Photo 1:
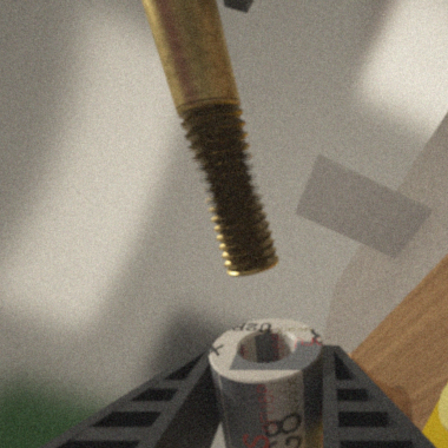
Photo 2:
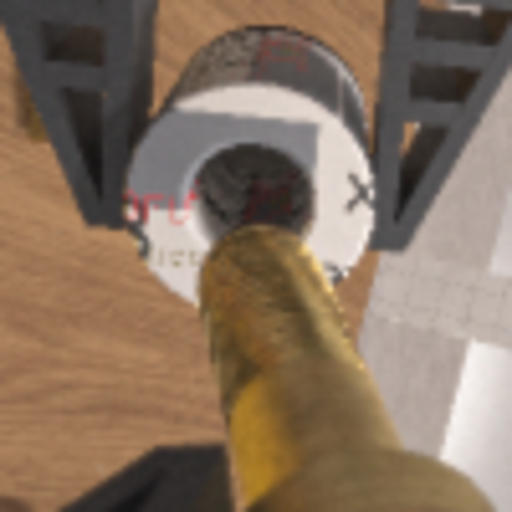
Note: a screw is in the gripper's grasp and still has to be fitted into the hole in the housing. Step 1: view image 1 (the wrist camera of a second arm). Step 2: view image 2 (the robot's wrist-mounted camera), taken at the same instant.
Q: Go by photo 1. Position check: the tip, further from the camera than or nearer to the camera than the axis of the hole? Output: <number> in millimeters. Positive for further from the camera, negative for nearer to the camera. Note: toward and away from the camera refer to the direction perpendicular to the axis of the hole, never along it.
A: 2.7
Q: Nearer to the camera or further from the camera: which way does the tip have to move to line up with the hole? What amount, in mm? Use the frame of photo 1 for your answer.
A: nearer, 2.7 mm
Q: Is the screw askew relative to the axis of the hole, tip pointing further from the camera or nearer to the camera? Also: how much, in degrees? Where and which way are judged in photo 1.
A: nearer, 4°
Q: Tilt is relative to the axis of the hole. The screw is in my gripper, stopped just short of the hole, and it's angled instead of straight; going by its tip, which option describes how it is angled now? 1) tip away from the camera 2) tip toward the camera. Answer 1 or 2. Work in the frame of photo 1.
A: 2
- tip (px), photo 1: (253, 267)
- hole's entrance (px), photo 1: (267, 344)
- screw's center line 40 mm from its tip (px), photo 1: (193, 50)
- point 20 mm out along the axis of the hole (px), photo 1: (260, 265)
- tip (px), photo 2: (258, 280)
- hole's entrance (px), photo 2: (250, 203)
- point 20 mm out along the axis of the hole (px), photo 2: (236, 260)
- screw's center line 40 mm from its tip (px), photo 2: (327, 483)
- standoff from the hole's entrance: 18.6 mm
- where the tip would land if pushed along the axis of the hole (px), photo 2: (268, 225)
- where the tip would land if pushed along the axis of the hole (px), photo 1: (260, 339)
